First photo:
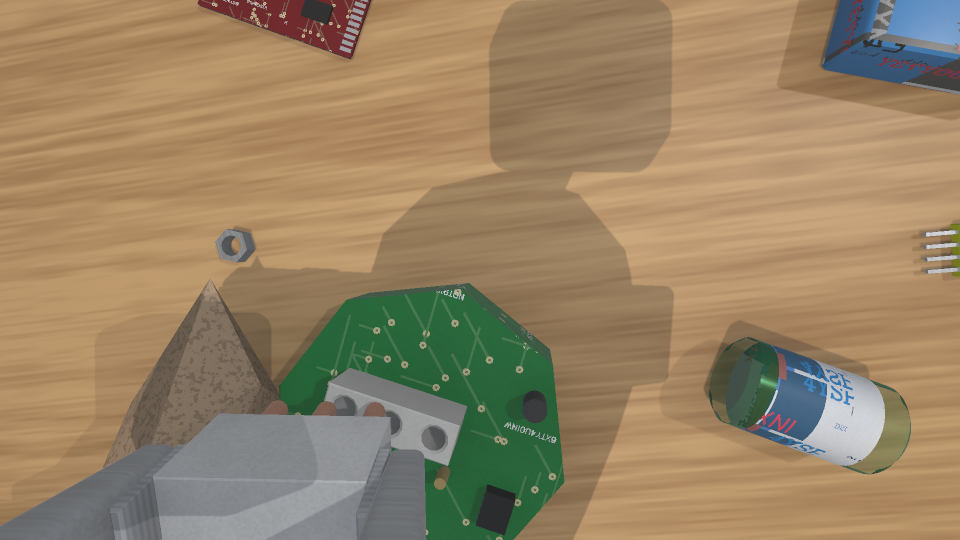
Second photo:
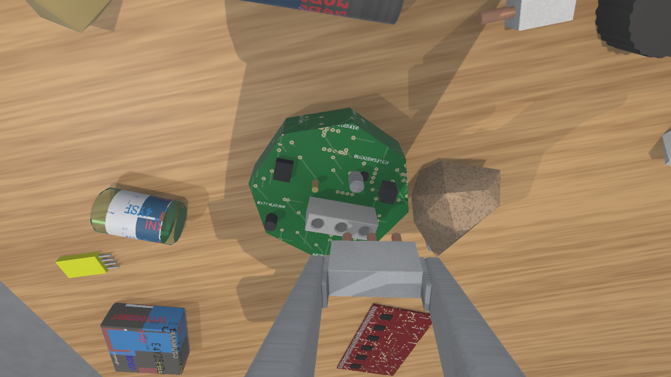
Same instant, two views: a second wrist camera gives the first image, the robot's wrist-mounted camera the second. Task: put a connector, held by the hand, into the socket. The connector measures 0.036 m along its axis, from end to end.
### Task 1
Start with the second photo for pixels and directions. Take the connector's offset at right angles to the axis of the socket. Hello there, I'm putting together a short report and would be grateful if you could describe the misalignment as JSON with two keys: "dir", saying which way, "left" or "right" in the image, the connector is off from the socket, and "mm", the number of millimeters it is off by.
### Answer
{"dir": "right", "mm": 14.0}

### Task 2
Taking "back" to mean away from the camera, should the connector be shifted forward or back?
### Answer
forward

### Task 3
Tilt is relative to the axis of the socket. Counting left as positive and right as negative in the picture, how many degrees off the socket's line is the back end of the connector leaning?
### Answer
4°

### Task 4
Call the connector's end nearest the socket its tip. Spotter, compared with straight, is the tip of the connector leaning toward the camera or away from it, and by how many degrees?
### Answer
Away from the camera, 10°

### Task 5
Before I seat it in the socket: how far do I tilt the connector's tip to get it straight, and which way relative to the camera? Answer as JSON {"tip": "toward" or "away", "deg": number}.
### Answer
{"tip": "toward", "deg": 10}

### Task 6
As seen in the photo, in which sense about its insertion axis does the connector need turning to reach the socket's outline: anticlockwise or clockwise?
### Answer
clockwise

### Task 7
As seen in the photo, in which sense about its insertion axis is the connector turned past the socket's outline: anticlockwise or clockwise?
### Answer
anticlockwise

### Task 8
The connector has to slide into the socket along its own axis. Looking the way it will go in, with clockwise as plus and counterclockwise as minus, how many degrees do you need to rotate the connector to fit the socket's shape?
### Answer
+15°
